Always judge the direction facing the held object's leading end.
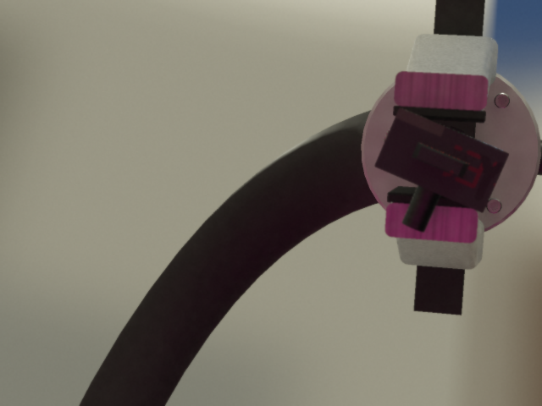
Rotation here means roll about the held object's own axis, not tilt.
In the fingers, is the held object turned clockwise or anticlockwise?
clockwise
